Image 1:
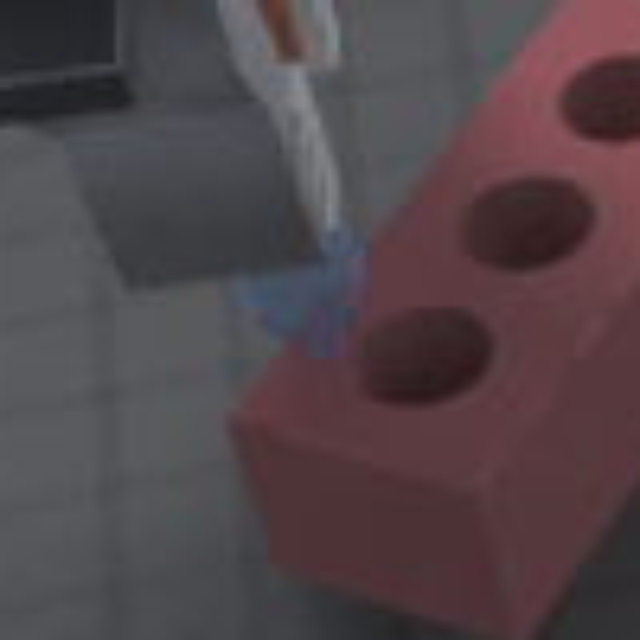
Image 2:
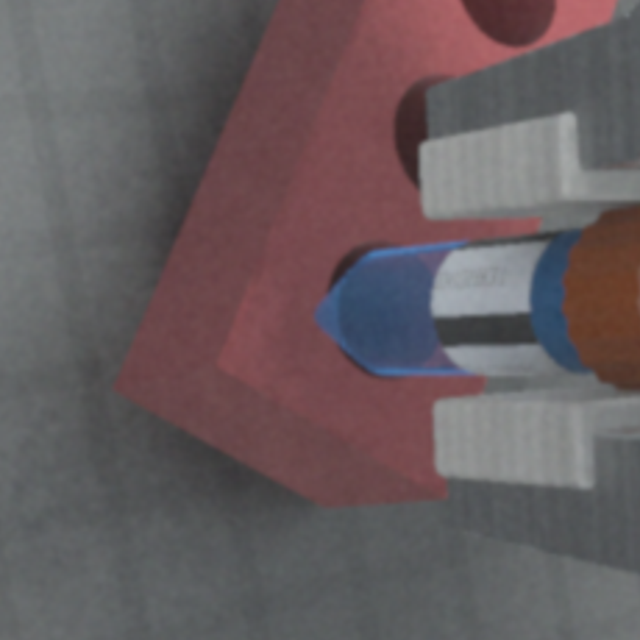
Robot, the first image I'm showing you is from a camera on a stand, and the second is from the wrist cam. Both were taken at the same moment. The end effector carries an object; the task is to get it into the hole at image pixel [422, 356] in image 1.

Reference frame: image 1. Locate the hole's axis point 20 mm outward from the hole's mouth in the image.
[388, 238]

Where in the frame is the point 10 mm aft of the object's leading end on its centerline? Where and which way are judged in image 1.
[308, 301]

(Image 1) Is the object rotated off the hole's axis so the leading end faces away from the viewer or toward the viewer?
Away

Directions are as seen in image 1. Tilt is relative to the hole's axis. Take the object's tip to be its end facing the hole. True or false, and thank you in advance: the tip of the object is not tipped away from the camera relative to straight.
False

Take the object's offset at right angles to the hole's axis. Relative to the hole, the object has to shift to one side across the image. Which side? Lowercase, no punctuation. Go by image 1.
right

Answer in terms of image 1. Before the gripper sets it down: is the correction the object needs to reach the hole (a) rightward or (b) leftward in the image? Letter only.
a

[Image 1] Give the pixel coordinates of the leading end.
[327, 353]

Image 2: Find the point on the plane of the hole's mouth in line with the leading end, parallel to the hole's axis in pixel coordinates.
[312, 319]

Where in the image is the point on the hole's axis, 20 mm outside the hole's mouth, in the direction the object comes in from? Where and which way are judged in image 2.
[486, 285]

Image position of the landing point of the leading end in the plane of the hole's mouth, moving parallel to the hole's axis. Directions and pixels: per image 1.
[333, 372]

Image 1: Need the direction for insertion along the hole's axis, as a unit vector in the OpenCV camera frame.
[0.07, 0.68, 0.73]

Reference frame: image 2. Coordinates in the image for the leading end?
[326, 315]

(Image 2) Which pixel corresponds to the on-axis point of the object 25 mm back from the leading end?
[457, 308]

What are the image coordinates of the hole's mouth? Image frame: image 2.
[385, 310]
